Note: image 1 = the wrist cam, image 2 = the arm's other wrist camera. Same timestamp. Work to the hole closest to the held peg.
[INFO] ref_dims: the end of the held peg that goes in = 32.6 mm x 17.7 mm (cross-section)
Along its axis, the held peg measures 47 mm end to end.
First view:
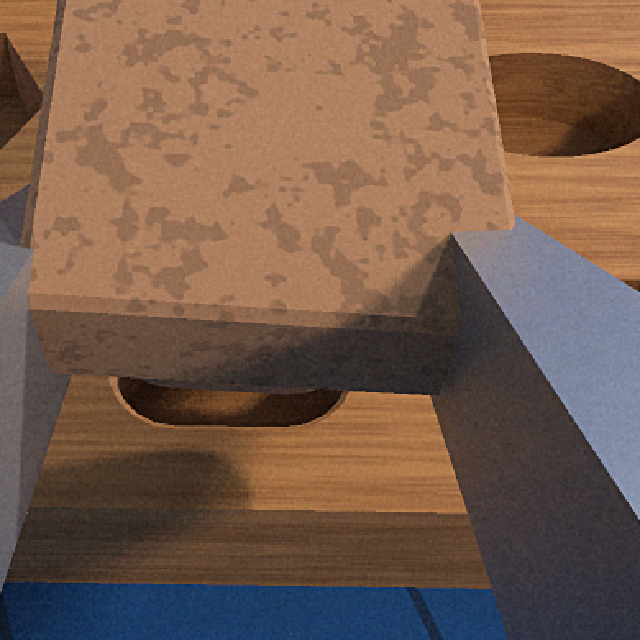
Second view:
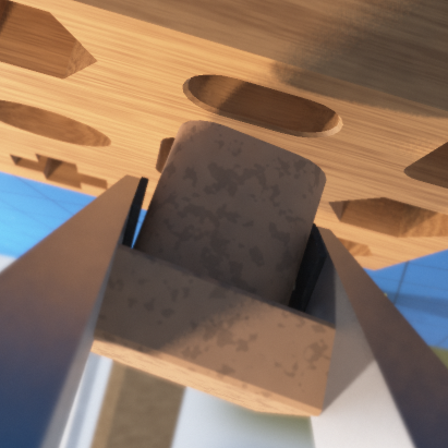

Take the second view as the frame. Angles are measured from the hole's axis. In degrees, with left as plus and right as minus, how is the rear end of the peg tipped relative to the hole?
+6°
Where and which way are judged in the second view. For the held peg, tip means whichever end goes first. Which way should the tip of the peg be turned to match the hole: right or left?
Left
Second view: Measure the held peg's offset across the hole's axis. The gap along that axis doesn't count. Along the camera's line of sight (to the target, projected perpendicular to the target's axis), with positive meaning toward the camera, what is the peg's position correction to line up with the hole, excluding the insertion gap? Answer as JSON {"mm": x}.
{"mm": -1.4}
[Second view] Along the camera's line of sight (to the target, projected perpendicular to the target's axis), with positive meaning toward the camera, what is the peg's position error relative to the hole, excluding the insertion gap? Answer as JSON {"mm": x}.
{"mm": 1.4}
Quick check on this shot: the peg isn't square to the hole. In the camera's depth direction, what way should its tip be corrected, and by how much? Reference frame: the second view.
Toward the camera, 5°
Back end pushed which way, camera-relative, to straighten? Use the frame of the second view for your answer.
Away from the camera.
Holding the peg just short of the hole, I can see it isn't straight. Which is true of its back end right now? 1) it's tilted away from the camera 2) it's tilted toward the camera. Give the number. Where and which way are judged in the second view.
2
